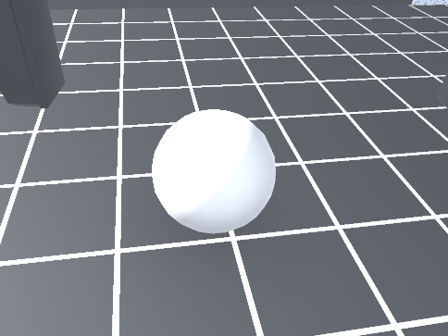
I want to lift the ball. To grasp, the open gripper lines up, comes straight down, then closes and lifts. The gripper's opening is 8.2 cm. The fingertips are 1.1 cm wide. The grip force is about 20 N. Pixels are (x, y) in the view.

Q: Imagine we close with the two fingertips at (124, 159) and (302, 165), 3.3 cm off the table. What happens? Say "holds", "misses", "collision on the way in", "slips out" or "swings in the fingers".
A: holds
